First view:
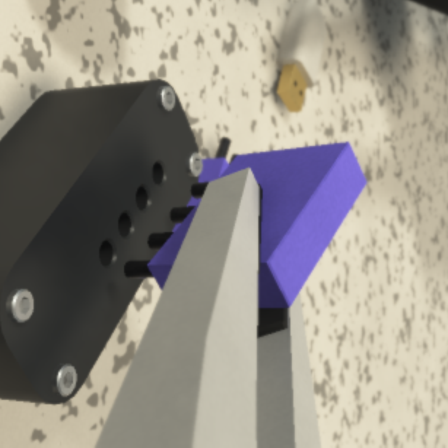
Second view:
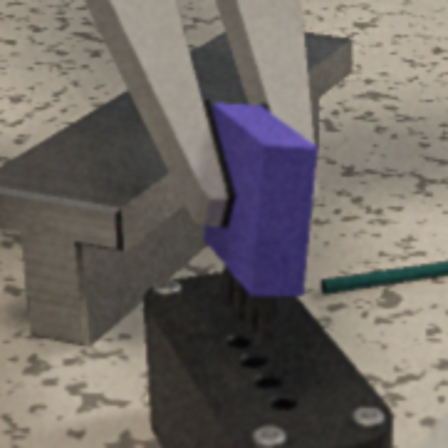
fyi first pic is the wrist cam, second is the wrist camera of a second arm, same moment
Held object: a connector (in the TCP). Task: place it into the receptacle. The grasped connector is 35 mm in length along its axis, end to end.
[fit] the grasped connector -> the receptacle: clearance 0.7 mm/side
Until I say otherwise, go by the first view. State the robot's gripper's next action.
Swing the connector's tail end 2° toward the bottom of the picture and 11° further from the camera, pivoting on its leading end. Turn it 4° anticlockwise, as seen from its tail end. Move the connector 0.3 cm toward the top of the picture and 0.2 cm further from the camera. Then guide it straight in.
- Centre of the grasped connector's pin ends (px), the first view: (164, 228)
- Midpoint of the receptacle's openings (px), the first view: (135, 211)
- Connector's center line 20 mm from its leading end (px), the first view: (248, 223)
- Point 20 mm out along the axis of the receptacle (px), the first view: (225, 209)
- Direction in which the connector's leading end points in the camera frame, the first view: [-0.77, 0.13, 0.62]
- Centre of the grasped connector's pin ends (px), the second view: (246, 322)
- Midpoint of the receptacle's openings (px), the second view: (260, 370)
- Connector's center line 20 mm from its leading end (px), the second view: (255, 212)
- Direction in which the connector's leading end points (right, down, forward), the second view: [-0.14, 0.94, 0.32]
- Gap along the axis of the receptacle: 0.8 cm
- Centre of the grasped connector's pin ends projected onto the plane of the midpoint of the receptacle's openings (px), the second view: (247, 362)
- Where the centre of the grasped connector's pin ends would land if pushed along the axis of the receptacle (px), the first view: (129, 228)
